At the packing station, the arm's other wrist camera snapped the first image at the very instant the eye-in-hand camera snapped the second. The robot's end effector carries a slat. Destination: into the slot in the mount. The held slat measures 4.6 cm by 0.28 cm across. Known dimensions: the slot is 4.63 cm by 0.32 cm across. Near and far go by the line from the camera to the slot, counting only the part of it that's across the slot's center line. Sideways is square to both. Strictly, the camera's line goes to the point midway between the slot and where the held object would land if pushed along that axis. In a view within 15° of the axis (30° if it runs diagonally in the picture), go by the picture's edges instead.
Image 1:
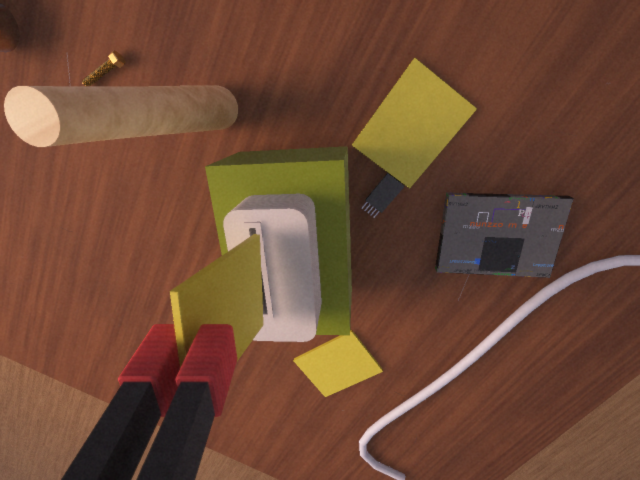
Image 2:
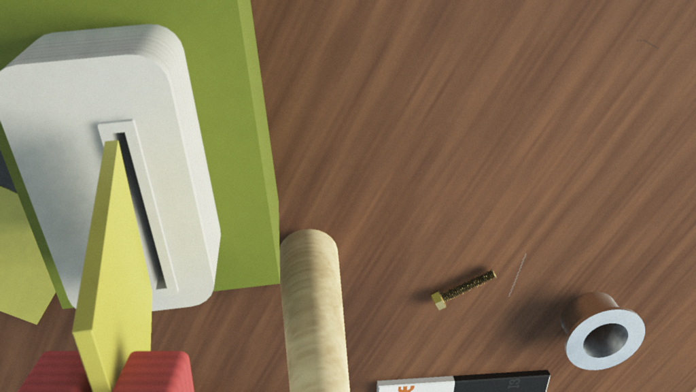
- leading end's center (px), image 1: (259, 281)
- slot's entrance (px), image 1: (258, 273)
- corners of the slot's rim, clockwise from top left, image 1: (248, 228), (255, 228), (267, 314), (261, 314)
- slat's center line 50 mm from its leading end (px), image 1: (197, 344)
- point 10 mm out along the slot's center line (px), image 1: (252, 284)
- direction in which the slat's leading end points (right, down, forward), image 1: [0.23, -0.30, 0.93]
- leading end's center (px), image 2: (130, 222)
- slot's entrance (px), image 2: (141, 216)
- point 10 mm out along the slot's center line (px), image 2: (133, 239)
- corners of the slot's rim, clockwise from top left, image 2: (111, 133), (124, 132), (167, 288), (155, 289)
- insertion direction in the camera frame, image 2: [-0.11, -0.50, 0.86]
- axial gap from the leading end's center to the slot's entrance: 4.8 mm
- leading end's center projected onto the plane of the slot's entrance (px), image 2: (134, 212)
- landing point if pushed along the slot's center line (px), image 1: (261, 276)
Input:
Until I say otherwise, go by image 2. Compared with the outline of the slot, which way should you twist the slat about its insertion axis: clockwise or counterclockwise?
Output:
Twist it counterclockwise.
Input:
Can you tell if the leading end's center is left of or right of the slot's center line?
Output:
left
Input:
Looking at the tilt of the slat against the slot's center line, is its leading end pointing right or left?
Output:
left
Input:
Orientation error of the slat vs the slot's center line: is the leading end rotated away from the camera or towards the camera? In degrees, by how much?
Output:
towards, 1.0°
